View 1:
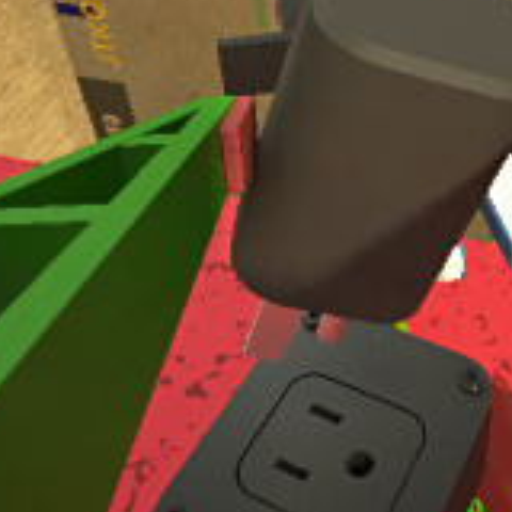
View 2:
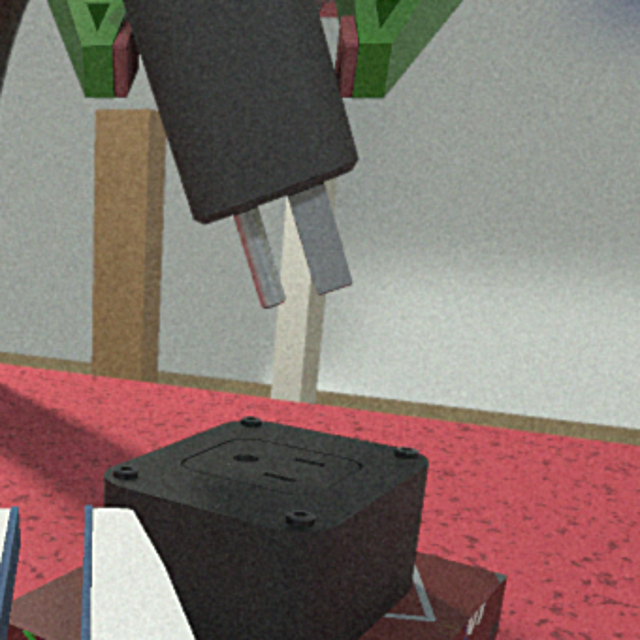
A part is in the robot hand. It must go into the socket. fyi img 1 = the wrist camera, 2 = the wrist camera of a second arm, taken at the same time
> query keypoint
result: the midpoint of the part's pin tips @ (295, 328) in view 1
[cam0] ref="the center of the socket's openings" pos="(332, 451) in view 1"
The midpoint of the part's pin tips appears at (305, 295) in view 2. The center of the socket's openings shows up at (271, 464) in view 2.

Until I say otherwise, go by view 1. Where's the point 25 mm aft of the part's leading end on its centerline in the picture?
(341, 228)

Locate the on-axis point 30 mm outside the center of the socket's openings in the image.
(319, 359)

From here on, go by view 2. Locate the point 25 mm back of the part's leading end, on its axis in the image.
(265, 161)

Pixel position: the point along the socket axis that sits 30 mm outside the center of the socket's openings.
(283, 315)

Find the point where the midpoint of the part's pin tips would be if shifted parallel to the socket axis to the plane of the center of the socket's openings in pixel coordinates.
(289, 470)

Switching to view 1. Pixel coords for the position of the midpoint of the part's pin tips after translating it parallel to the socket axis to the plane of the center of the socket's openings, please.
(314, 437)

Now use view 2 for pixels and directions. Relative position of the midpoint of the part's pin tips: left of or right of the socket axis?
right

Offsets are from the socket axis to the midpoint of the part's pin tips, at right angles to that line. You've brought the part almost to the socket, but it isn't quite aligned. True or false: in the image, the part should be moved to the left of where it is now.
True

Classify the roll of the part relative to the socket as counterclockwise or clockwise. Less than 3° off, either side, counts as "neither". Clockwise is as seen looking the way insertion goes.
counterclockwise

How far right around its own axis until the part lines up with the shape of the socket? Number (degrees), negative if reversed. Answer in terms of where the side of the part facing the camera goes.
-28

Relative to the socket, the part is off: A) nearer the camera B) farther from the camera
A

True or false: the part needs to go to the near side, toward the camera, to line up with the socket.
False

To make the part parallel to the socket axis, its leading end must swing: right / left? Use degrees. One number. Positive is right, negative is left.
-21

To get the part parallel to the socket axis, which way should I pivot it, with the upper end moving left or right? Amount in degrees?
right, 21°
